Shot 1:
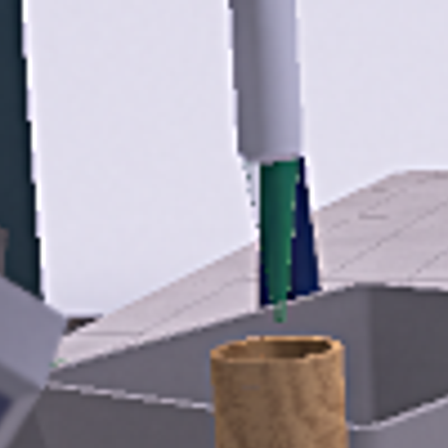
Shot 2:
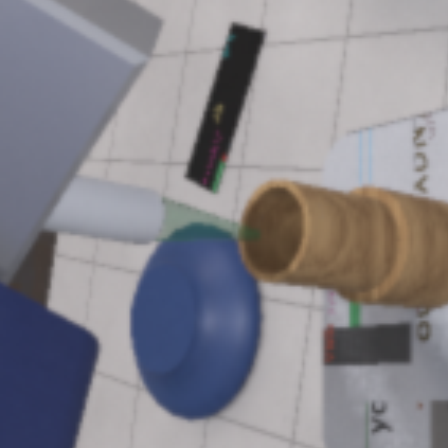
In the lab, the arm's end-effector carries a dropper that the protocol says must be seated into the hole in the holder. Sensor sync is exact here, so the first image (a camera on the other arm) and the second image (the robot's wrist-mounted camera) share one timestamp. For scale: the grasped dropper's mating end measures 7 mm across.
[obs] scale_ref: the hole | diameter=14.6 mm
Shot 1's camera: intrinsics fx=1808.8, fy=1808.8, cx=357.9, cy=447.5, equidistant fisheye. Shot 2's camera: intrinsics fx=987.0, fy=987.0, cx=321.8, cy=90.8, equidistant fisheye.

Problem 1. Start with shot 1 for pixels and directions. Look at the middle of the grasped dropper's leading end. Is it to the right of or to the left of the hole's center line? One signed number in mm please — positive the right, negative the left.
0.7
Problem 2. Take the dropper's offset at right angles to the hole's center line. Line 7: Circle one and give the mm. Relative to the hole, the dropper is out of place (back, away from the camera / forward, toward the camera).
Forward, toward the camera, 1.3 mm
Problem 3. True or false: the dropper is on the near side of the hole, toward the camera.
True
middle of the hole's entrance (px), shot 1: (276, 349)
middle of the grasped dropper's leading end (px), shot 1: (280, 320)
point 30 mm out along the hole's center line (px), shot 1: (262, 117)
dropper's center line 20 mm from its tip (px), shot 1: (271, 165)
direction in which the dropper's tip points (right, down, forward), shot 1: [0.05, 0.96, 0.26]
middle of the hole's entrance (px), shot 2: (272, 230)
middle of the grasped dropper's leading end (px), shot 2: (258, 234)
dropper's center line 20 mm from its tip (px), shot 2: (156, 218)
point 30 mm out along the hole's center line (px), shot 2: (118, 205)
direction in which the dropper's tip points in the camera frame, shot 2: [0.70, 0.21, 0.68]
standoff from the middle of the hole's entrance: 4.0 mm
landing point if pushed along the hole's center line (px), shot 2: (276, 237)
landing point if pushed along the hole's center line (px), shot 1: (281, 351)
